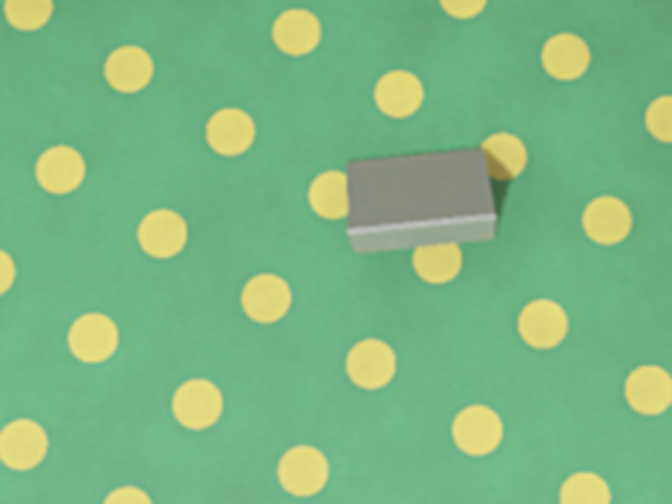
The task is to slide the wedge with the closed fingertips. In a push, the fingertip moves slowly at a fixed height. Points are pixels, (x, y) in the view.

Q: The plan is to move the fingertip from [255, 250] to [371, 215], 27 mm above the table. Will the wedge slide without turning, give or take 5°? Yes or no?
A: Yes

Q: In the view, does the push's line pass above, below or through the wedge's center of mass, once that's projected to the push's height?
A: Through it

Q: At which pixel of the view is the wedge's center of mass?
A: [420, 207]

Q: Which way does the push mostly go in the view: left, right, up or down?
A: right
